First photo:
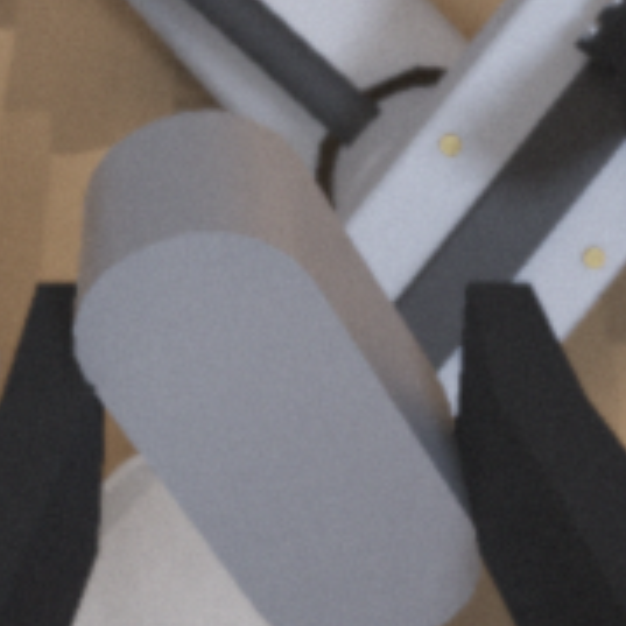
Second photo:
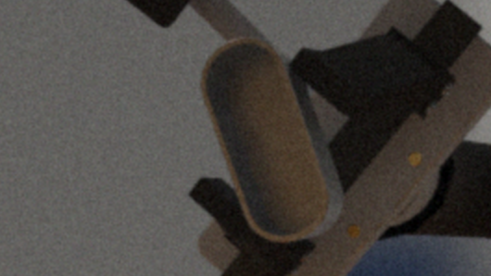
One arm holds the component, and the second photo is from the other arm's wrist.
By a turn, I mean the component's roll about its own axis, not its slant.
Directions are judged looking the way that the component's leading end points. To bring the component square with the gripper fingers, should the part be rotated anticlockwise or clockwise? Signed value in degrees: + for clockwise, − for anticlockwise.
+29
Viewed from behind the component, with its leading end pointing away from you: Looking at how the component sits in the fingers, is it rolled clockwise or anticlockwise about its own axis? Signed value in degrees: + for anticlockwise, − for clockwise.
+29
